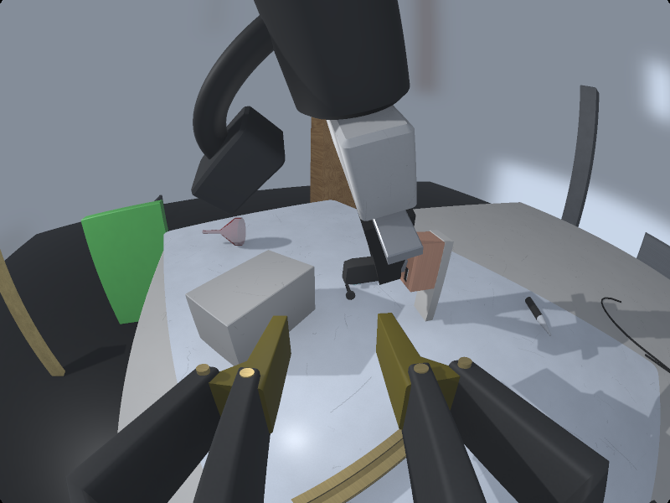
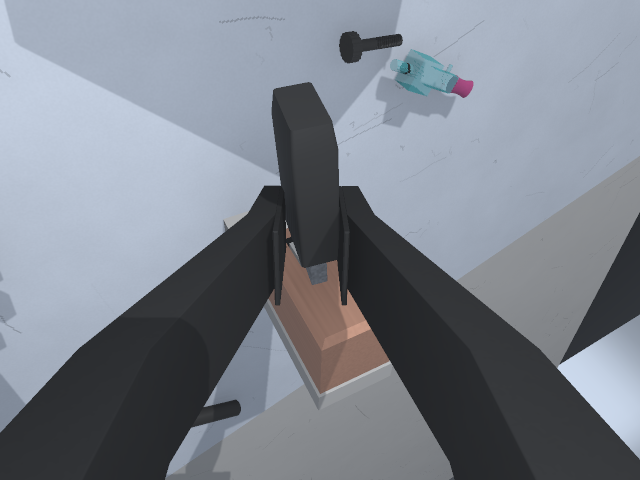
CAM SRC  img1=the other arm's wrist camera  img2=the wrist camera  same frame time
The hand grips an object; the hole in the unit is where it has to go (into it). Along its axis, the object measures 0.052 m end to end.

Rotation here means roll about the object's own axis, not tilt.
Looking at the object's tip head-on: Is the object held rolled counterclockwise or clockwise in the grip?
Clockwise
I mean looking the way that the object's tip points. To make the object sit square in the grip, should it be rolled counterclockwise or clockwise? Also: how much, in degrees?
Clockwise, 16°
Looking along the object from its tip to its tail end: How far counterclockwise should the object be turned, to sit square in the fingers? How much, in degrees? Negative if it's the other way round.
+16
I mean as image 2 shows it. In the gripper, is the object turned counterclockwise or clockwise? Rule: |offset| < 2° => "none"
Counterclockwise
